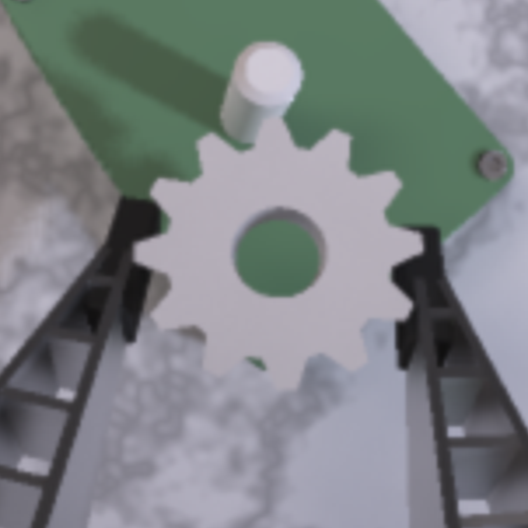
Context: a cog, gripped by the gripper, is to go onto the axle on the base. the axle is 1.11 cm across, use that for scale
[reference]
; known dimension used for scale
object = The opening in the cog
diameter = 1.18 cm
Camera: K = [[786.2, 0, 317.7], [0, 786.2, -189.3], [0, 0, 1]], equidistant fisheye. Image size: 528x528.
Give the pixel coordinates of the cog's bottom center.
(277, 259)

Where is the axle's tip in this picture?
(269, 70)

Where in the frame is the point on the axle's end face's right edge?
(293, 71)

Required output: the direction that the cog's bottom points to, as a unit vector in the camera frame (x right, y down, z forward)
[-0.06, 0.59, 0.81]

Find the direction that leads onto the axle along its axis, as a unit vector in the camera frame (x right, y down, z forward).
[-0.18, 0.58, 0.80]

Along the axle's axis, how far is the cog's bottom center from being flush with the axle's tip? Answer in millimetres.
5 mm

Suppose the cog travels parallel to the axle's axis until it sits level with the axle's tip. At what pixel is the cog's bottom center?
(273, 261)

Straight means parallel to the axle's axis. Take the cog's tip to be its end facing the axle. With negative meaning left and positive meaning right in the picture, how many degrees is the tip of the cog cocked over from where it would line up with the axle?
7°

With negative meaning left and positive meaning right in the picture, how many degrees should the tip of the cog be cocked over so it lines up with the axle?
-7°

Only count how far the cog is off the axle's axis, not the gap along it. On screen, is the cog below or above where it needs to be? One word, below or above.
below

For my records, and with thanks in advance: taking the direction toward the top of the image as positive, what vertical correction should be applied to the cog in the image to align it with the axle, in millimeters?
+31 mm
